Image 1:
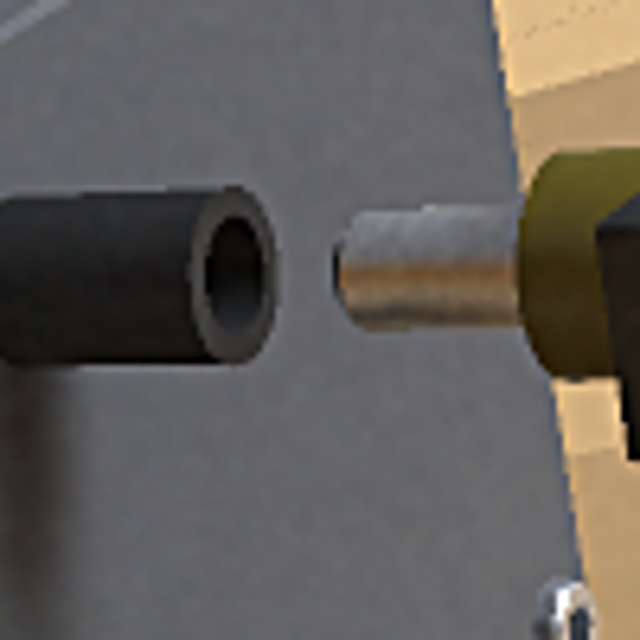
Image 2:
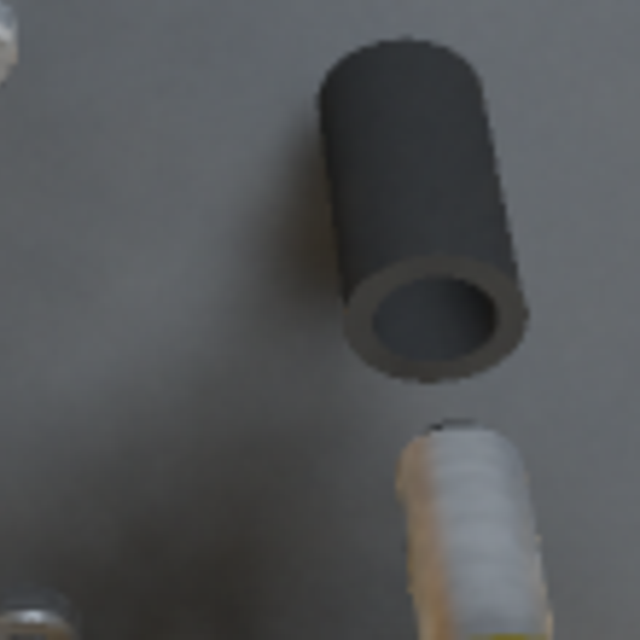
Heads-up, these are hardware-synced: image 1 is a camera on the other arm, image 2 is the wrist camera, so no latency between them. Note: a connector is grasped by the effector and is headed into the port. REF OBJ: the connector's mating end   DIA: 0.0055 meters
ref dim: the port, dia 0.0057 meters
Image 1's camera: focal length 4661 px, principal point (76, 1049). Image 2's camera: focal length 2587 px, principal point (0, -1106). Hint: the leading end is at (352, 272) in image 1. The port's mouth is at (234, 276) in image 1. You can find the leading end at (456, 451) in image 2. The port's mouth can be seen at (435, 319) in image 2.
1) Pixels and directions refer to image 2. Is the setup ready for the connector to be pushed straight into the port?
Yes. It's lined up and straight, so push it straight in.
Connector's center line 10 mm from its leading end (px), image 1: (546, 267)
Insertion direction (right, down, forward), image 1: [-0.85, -0.06, 0.52]
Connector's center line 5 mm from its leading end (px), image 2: (474, 566)
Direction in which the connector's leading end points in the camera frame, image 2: [0.01, -0.41, 0.91]
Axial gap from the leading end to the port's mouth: 6.3 mm
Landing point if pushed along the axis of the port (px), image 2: (434, 318)
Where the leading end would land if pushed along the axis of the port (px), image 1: (234, 275)
